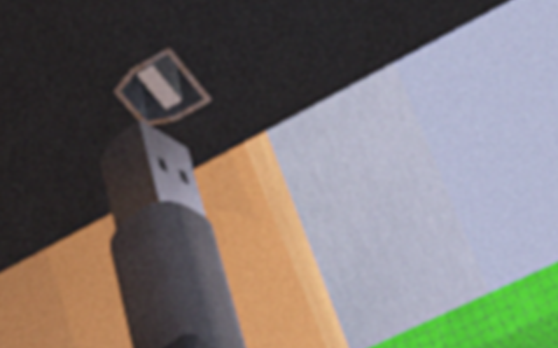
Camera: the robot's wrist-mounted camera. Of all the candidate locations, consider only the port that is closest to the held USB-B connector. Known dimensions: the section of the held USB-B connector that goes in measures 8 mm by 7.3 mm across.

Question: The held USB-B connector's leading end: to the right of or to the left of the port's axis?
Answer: left
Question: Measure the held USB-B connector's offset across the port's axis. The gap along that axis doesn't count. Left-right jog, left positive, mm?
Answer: -3.1 mm
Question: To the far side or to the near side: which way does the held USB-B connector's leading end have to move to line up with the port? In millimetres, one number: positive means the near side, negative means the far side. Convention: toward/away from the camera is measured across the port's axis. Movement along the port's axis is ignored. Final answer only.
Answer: -2.2
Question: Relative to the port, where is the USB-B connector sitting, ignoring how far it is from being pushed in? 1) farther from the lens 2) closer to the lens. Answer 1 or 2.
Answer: 2
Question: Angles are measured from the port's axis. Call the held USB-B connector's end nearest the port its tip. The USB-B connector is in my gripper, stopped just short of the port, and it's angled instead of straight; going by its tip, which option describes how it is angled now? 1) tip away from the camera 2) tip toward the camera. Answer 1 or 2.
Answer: 2
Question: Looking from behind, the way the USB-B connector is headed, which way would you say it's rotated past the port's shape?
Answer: Counterclockwise.
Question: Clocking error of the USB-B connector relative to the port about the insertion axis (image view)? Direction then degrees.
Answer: CCW 11 deg
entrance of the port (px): (159, 91)
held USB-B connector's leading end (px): (139, 150)
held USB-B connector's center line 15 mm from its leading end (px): (165, 255)
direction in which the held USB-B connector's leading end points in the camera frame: [-0.21, -0.82, 0.53]
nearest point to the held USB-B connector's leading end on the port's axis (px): (168, 162)
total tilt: 10°
